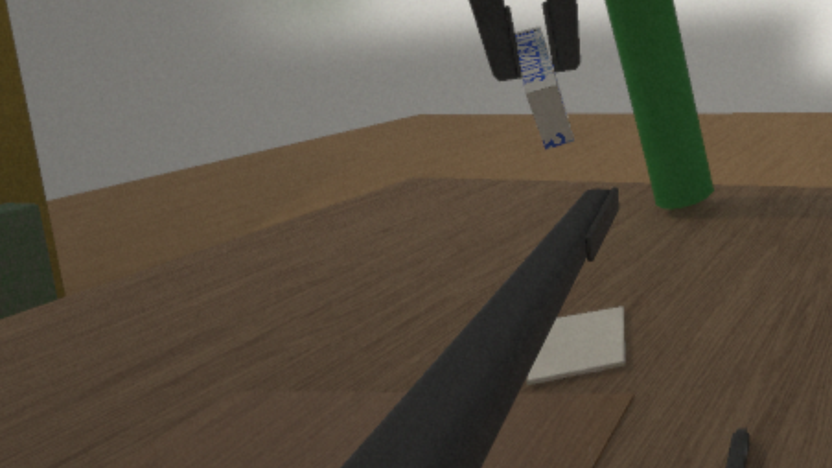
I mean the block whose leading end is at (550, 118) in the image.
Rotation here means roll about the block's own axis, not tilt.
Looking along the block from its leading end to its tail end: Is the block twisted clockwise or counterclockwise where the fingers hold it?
Counterclockwise

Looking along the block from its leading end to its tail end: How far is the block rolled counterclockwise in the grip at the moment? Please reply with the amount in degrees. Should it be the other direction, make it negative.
7

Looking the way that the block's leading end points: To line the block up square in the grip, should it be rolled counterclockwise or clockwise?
Counterclockwise
